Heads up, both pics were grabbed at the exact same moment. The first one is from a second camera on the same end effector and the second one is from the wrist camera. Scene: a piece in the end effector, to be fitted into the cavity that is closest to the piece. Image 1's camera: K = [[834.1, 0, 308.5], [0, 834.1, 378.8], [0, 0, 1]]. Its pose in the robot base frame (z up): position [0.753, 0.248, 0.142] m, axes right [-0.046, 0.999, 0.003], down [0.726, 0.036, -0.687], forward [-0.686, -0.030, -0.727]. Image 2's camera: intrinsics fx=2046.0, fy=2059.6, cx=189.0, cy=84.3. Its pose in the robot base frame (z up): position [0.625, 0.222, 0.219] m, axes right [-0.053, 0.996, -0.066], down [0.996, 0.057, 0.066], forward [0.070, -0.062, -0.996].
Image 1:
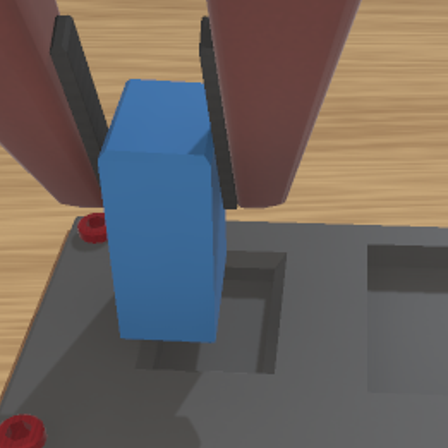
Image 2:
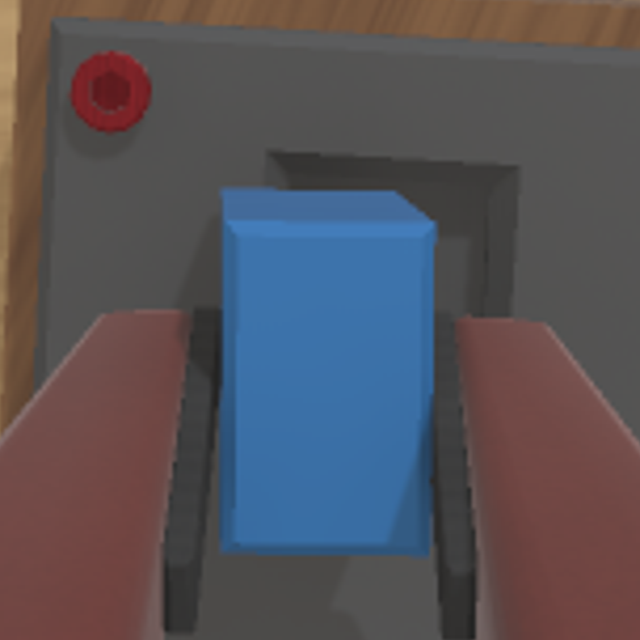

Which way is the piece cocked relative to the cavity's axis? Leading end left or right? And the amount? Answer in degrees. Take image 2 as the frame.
left, 3°
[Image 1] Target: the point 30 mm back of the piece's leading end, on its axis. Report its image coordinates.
x=165, y=121
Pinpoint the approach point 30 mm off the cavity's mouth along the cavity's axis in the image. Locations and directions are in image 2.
x=394, y=419
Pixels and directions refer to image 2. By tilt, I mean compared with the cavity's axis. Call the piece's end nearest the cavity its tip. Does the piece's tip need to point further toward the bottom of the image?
No
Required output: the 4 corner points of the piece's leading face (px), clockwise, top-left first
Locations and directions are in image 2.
x=232, y=199, x=382, y=201, x=379, y=451, x=229, y=449
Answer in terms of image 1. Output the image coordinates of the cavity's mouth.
x=216, y=306
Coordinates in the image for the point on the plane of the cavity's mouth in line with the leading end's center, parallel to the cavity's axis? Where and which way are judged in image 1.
x=177, y=303
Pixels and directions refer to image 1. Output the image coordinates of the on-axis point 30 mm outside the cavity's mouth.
x=198, y=135
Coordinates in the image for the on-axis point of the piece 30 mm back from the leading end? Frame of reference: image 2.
x=327, y=388
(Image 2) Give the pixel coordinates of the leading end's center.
x=305, y=325
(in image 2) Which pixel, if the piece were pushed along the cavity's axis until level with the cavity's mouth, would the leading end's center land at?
x=305, y=323
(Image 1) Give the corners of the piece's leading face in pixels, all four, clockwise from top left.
x=147, y=259, x=220, y=262, x=209, y=342, x=128, y=339
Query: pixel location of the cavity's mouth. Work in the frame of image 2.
x=382, y=334
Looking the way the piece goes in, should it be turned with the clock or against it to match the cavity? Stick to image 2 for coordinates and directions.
With it
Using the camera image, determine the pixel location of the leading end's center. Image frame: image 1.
x=177, y=298
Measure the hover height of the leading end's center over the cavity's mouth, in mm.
1.0 mm
